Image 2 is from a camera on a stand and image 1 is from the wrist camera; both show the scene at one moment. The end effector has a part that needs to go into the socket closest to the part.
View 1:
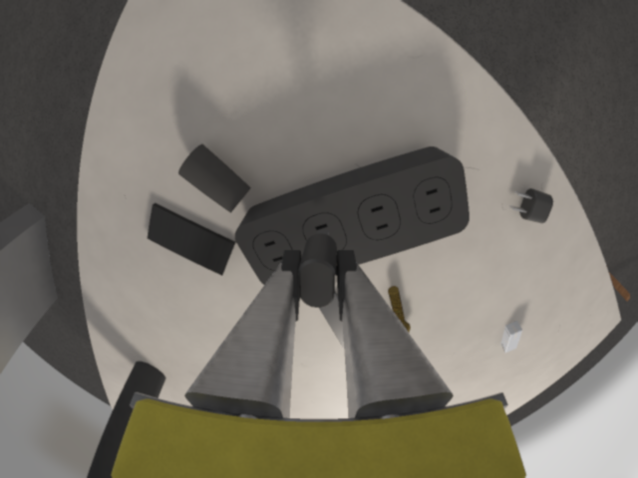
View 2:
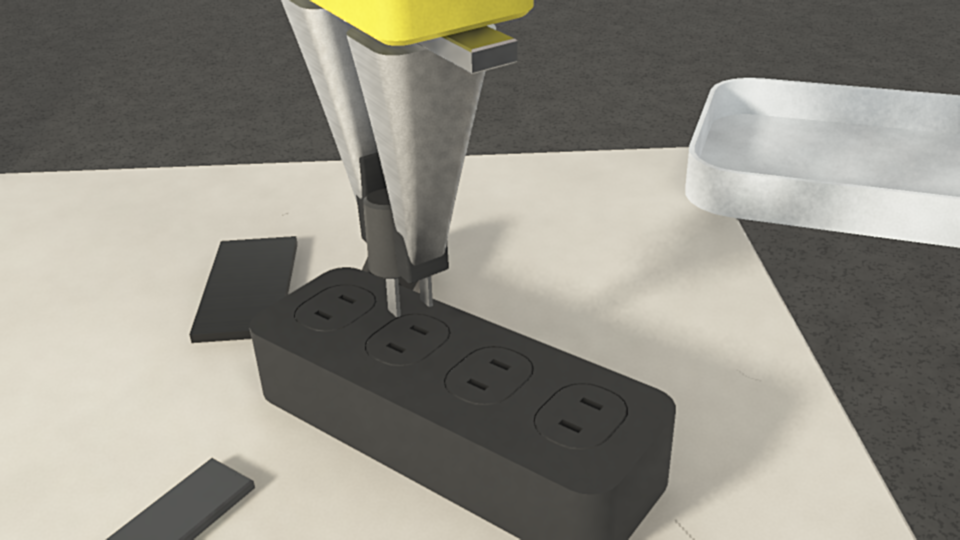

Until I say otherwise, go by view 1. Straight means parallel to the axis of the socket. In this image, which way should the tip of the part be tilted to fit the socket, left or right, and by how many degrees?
Left, 4 degrees
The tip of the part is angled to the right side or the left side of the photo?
It is angled to the right side.
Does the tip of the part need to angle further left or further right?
Further left
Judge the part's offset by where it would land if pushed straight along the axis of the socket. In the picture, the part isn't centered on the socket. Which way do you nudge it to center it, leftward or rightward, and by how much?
Rightward, 1 mm
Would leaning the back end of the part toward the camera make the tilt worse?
Yes
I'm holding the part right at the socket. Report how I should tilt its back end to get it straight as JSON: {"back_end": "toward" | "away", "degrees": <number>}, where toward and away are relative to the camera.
{"back_end": "away", "degrees": 3}
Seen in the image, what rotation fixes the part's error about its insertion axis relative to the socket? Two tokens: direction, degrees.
anticlockwise 21
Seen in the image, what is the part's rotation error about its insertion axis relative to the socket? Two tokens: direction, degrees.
clockwise 21
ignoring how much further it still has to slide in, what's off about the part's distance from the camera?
it's too close
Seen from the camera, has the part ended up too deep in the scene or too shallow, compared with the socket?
Too shallow
